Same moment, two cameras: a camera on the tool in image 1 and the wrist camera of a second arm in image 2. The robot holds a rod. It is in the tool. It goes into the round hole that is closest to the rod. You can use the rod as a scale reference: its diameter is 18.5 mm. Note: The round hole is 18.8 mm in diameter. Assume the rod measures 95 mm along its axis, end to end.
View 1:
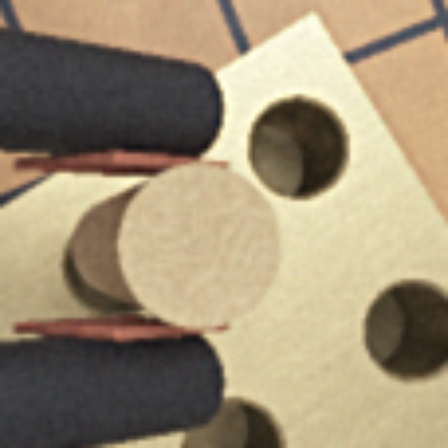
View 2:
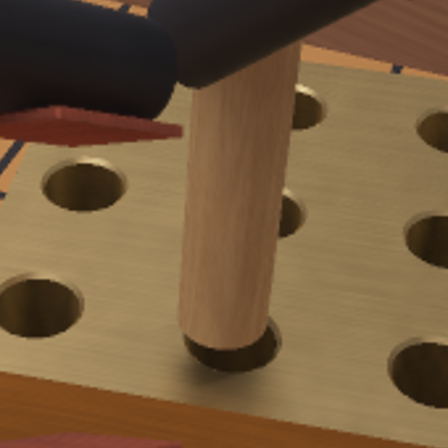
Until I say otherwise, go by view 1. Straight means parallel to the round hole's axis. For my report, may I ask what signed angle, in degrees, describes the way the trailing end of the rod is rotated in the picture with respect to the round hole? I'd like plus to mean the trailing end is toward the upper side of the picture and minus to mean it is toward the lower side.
-2°
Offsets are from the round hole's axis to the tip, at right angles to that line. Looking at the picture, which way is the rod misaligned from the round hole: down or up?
Up
